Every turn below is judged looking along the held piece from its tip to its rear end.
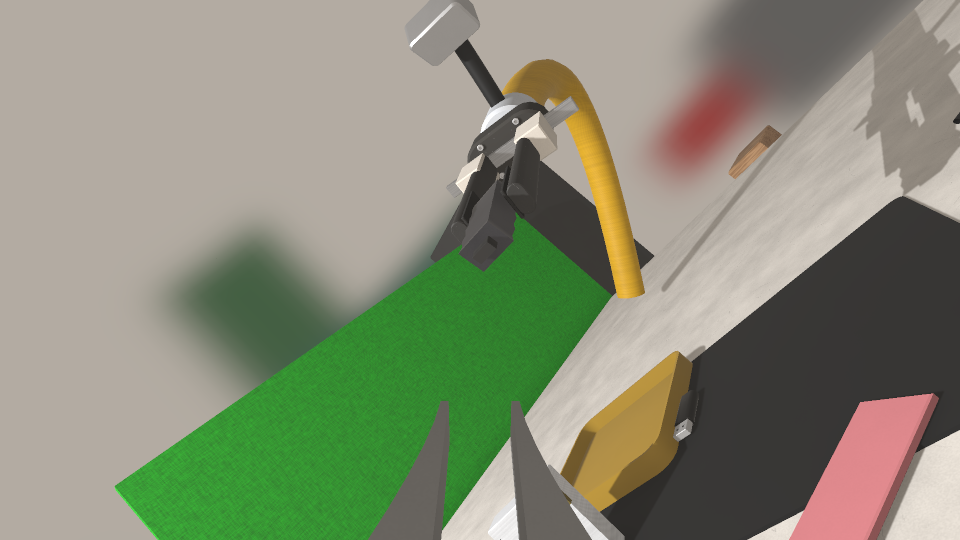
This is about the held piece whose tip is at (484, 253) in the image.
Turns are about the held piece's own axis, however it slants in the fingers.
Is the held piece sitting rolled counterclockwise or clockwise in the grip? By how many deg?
14 degrees counterclockwise

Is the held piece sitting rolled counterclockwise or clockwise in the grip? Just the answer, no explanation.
Counterclockwise
